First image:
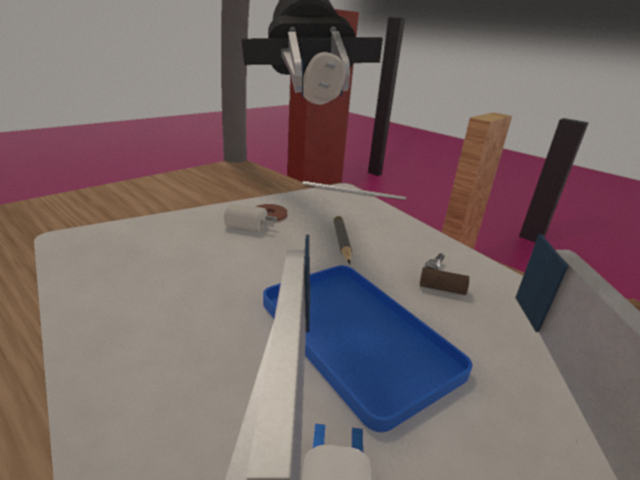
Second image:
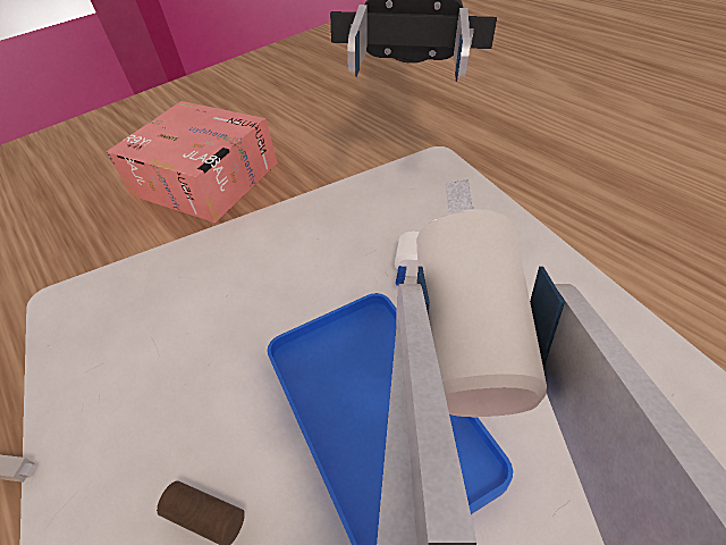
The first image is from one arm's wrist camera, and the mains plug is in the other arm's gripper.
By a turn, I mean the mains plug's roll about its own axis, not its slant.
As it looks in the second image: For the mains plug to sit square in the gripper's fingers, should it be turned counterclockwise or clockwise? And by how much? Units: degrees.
Clockwise, 19 deg
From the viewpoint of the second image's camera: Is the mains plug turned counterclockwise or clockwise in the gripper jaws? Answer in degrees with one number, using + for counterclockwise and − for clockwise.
19
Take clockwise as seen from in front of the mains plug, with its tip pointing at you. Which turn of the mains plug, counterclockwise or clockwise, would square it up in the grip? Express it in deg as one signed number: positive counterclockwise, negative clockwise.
19
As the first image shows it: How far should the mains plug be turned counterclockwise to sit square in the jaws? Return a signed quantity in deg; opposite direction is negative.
19
